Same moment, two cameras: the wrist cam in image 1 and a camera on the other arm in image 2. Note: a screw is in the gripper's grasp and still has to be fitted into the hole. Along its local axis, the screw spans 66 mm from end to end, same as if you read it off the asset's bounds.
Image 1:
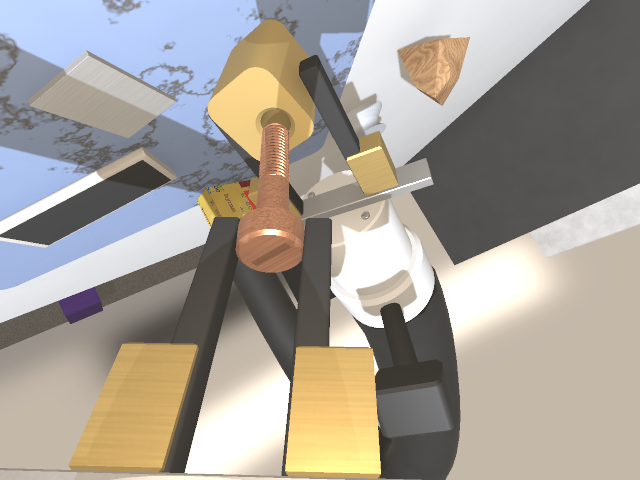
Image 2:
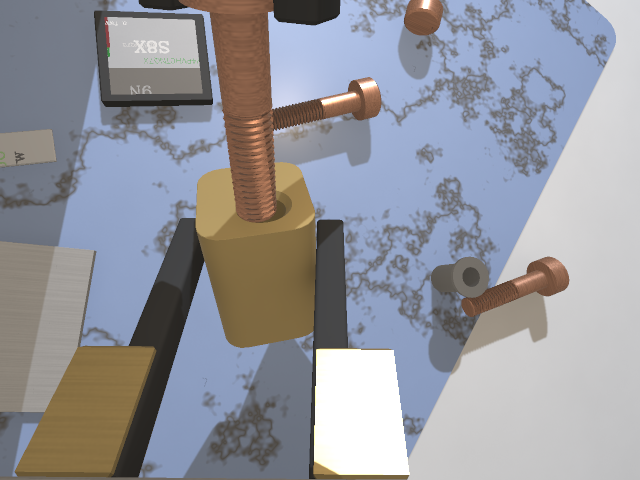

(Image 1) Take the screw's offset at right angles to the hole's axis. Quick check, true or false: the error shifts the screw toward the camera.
False
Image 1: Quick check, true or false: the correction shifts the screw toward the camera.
True
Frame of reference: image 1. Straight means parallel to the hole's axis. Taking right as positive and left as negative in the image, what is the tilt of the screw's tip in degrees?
-5°
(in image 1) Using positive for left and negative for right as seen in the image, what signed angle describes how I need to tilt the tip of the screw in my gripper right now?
-5°
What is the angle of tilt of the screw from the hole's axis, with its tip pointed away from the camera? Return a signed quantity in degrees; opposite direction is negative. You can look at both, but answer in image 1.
-1
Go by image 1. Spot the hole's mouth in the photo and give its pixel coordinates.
(275, 125)
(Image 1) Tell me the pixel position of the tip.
(275, 133)
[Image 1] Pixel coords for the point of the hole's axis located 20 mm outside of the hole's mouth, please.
(269, 153)
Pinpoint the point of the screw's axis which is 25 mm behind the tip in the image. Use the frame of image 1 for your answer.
(274, 171)
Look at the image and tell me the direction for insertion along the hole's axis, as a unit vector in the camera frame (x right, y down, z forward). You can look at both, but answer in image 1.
[0.03, -0.73, 0.68]
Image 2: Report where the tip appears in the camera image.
(256, 210)
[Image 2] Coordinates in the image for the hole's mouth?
(263, 205)
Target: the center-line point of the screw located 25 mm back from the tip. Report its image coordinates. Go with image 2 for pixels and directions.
(249, 134)
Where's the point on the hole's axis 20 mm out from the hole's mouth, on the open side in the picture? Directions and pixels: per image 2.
(255, 144)
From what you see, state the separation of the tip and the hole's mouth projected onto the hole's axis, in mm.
0.6
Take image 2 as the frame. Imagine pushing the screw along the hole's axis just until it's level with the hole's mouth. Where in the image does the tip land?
(257, 211)
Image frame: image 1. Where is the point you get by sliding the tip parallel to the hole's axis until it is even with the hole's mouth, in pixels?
(275, 132)
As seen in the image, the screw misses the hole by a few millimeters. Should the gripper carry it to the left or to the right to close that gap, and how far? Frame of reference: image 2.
To the right, 2.2 mm
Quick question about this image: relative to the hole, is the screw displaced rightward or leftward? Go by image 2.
It's displaced leftward.
